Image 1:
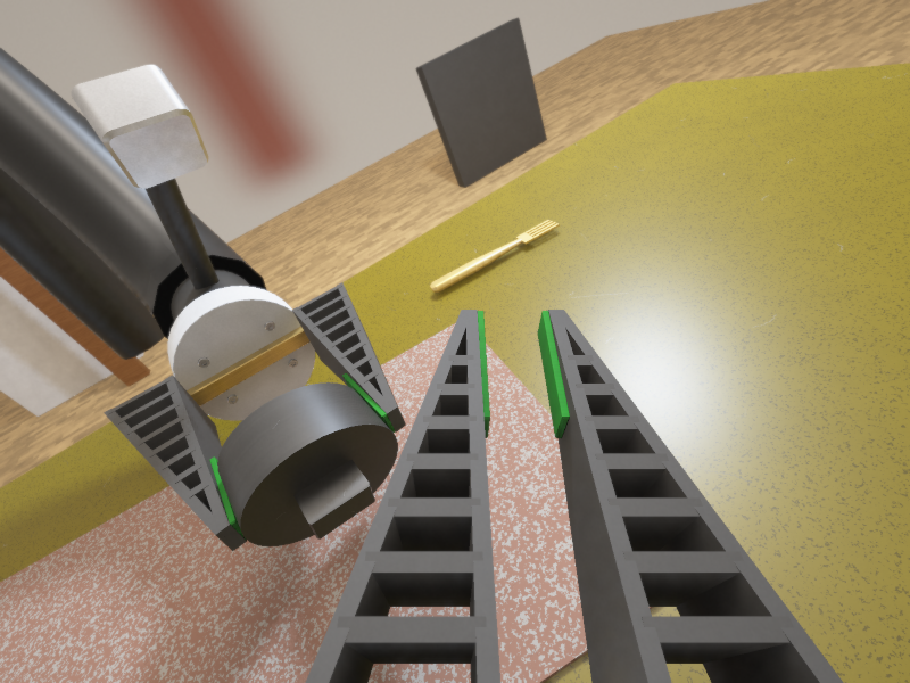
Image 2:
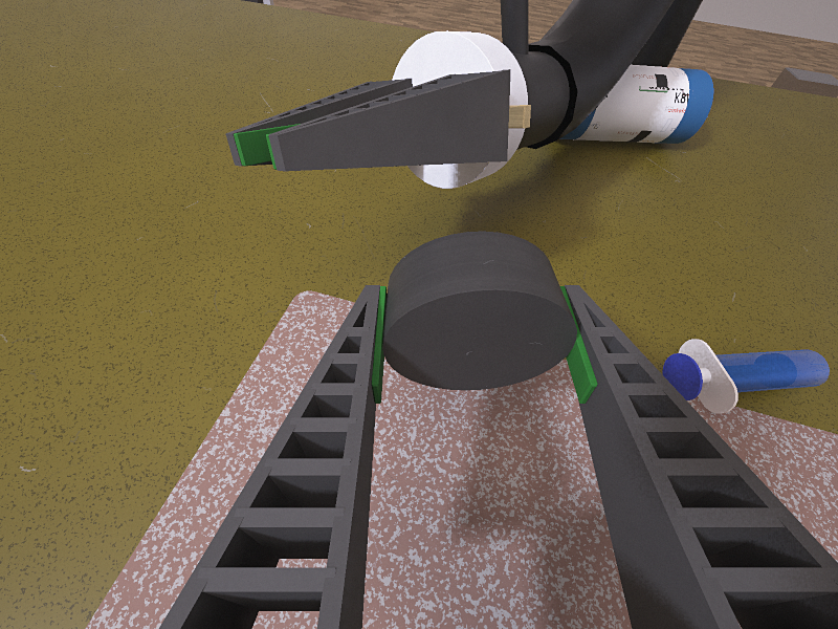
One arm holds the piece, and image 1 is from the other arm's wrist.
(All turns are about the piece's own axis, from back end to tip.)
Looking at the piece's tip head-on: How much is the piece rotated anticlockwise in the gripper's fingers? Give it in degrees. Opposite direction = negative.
-7

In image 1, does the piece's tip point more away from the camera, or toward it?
toward

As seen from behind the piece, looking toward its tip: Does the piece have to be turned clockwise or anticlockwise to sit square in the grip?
clockwise
